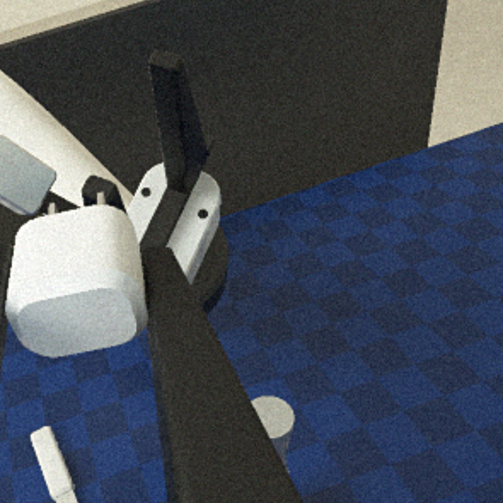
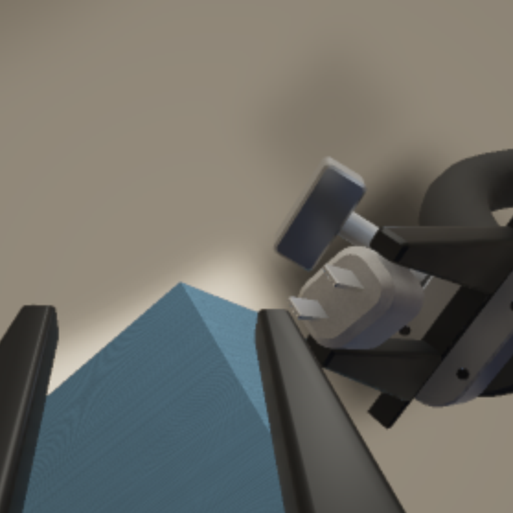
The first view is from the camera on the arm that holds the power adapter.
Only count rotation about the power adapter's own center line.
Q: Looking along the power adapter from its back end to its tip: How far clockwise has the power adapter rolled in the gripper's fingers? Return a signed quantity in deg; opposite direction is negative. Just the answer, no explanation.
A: -16.6

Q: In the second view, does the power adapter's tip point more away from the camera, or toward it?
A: Toward

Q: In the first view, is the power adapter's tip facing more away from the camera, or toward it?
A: Away
